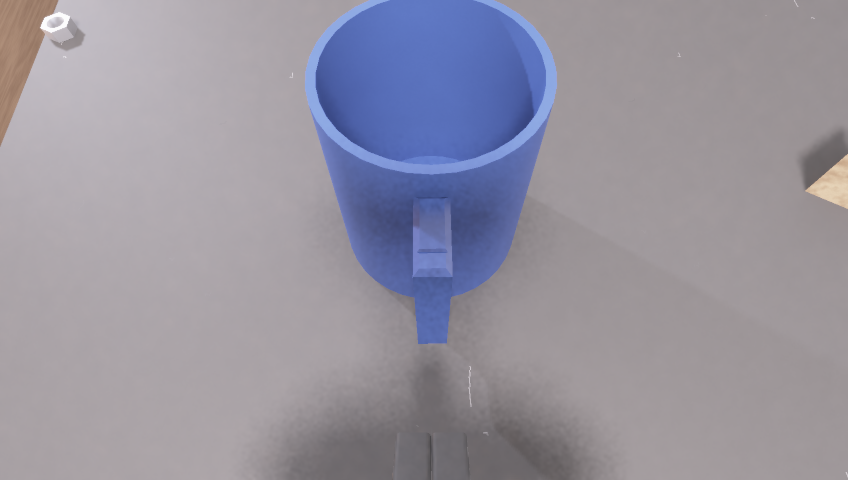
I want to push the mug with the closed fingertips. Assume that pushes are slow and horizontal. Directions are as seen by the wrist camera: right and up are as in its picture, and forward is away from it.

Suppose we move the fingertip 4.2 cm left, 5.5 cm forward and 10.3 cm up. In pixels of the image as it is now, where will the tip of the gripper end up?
(318, 122)

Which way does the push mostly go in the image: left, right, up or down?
up

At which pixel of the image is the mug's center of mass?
(430, 183)

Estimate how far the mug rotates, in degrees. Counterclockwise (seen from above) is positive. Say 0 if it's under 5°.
-27

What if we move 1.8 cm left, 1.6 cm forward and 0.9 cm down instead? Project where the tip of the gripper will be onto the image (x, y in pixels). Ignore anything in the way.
(373, 458)

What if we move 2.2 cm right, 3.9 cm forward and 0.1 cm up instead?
(491, 402)

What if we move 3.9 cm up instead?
(431, 309)

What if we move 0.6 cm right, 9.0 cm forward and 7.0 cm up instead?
(441, 213)

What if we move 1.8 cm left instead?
(367, 450)

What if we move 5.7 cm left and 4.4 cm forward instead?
(272, 401)
